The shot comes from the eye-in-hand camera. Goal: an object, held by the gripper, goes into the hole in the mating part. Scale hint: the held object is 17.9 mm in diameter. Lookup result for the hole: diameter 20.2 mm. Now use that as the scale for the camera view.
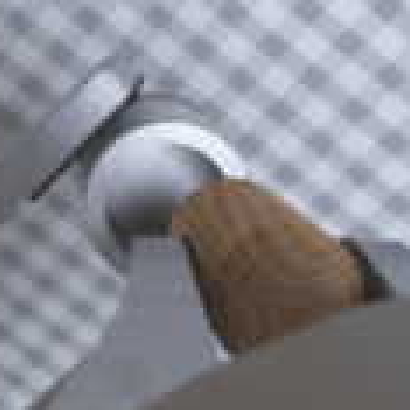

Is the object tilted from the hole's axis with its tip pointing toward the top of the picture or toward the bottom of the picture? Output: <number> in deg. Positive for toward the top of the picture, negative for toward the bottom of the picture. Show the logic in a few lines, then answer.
Tip at (228, 238)
30 mm back along its center line: (263, 276)
If it were straight, that would be at (257, 290)
The difference has a component of 13.9 px toward the top of the picture
At about 7.88 px/mm, that's 13.9 / 7.88 = 1.8 mm
Its rear end leans asin(1.8 / 30) = 3° that way, so its tip points toward the bottom of the picture
Answer: -3
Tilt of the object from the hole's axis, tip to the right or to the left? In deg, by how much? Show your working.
Tip at (228, 238)
30 mm back along its center line: (263, 276)
If it were straight, that would be at (257, 290)
The difference has a component of 5.4 px to the right
At about 8.08 px/mm, that's 5.4 / 8.08 = 0.7 mm
Its rear end leans asin(0.7 / 30) = 1° that way, so its tip points to the left
Answer: left, 1 deg
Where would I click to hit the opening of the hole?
(168, 206)
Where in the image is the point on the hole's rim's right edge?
(231, 205)
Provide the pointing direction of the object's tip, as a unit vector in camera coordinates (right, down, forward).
[-0.03, -0.25, 0.97]
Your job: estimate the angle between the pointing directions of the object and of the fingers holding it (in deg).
7 deg
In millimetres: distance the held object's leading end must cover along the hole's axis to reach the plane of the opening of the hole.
Hard to tell when looking along the axis: about 17 to 43 mm. A side view would help.
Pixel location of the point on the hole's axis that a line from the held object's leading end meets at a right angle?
(183, 241)
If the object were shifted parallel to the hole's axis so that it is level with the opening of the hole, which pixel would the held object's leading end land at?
(209, 203)
